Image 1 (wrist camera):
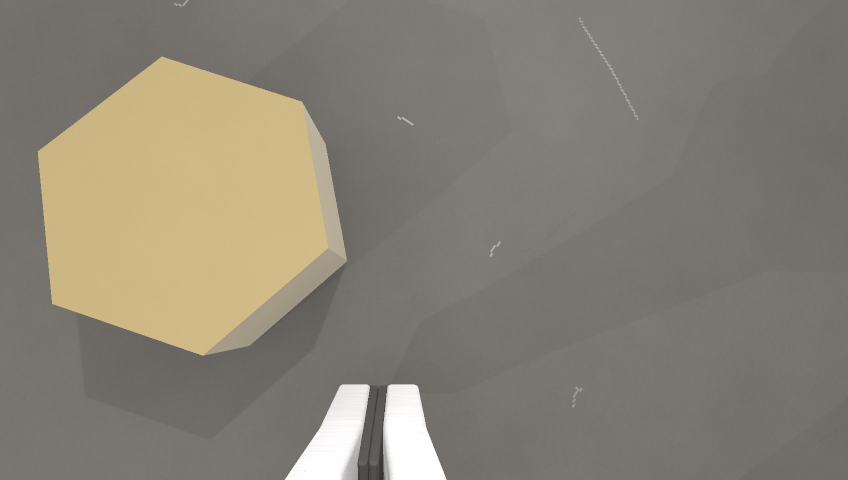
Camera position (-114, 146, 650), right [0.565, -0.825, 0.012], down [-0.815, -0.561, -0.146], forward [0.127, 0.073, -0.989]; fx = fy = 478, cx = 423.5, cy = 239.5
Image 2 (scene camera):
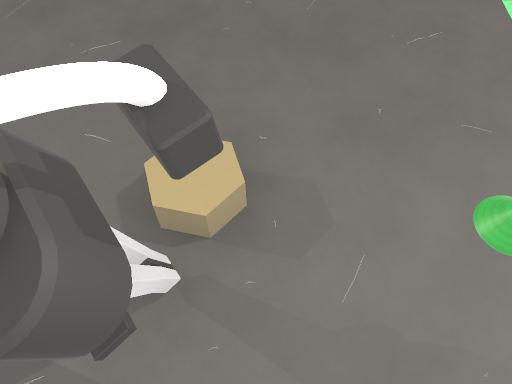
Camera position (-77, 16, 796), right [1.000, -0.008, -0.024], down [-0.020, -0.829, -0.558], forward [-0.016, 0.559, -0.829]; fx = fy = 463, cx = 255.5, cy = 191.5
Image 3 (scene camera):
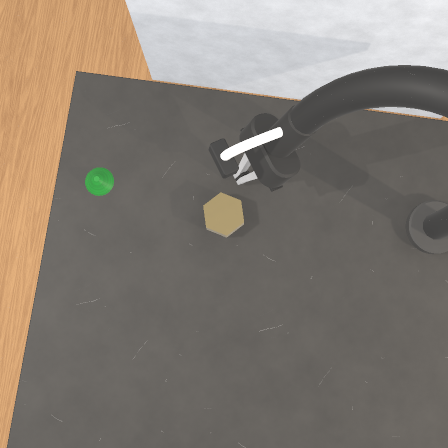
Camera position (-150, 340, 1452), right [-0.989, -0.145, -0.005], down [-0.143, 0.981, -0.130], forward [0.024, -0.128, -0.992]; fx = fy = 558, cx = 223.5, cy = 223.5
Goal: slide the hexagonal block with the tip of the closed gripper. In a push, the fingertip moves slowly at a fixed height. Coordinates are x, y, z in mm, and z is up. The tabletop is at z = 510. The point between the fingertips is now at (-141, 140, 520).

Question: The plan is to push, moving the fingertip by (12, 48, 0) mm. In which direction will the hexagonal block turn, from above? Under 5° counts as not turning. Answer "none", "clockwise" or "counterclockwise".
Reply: none

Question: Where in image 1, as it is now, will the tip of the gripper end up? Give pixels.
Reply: (260, 266)

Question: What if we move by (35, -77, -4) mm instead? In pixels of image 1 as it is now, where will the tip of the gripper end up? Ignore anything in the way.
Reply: (692, 460)
